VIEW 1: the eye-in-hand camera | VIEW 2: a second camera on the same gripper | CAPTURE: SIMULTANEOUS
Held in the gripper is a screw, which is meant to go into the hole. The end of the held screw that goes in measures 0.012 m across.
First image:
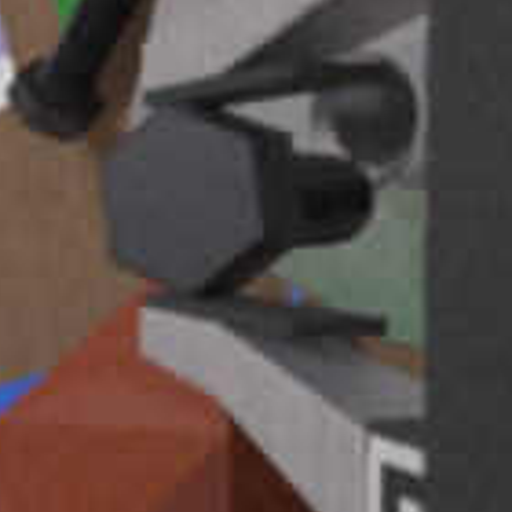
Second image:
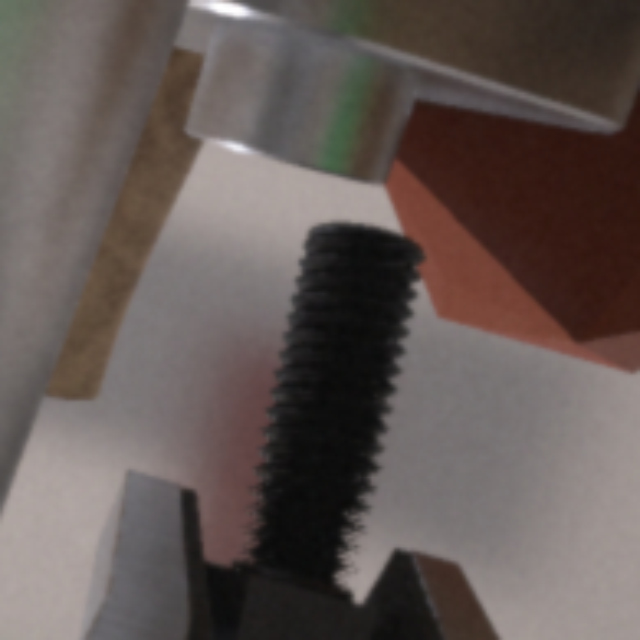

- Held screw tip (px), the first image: (329, 199)
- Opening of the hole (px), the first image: (361, 116)
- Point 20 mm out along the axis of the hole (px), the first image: (245, 119)
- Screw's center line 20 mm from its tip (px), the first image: (266, 199)
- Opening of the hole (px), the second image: (283, 159)
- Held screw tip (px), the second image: (365, 241)
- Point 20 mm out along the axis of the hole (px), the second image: (225, 350)
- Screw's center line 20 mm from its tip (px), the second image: (323, 436)
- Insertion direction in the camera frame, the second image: [0.25, -0.95, -0.20]
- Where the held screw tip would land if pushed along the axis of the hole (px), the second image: (383, 185)
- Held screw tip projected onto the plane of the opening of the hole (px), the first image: (362, 197)
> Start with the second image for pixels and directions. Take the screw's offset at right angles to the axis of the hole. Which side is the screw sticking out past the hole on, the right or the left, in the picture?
right
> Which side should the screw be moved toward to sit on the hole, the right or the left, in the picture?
left
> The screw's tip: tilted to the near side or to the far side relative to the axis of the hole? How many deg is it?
22.5° to the far side
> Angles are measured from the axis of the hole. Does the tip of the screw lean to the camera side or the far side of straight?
It leans to the far side, by 22.5°.
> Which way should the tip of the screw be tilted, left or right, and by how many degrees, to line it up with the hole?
Right, 4.3 degrees
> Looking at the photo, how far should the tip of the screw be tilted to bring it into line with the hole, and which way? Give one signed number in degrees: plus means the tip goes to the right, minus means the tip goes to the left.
4.3°
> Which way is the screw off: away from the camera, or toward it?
away
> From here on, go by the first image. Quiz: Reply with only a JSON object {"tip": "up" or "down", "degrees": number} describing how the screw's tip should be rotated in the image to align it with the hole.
{"tip": "up", "degrees": 2.4}
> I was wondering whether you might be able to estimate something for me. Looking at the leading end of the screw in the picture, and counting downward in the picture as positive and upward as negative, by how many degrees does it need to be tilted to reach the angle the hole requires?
-2.4°
